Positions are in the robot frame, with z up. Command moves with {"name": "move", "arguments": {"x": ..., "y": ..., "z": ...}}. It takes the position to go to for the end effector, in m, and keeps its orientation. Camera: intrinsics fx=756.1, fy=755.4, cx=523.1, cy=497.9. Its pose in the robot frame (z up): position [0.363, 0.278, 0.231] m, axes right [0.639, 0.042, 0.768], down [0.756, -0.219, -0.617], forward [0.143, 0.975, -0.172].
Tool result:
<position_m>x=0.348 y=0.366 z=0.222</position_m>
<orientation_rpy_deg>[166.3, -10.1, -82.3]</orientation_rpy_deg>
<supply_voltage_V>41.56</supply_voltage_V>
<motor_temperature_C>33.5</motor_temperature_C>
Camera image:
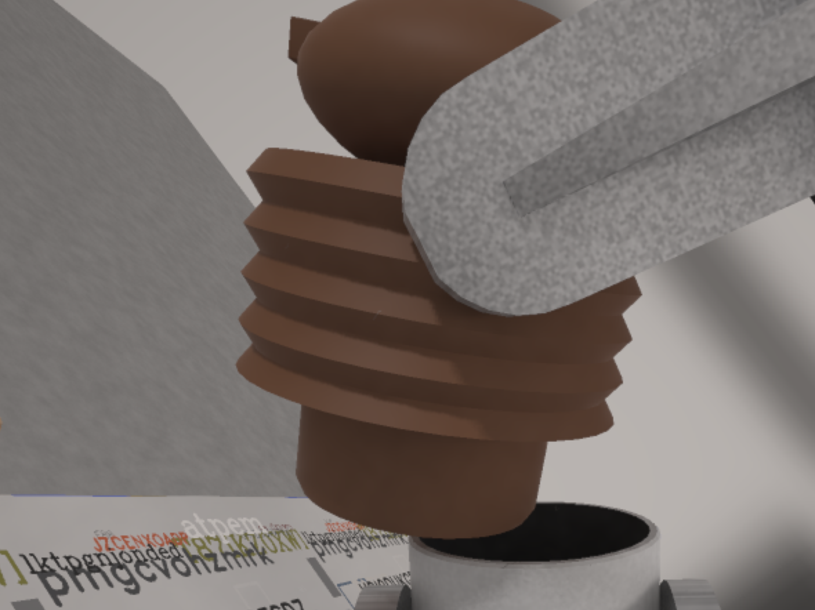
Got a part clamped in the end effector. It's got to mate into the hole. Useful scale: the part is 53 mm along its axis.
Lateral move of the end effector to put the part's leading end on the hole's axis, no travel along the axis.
{"name": "move", "arguments": {"x": 0.357, "y": 0.369, "z": 0.233}}
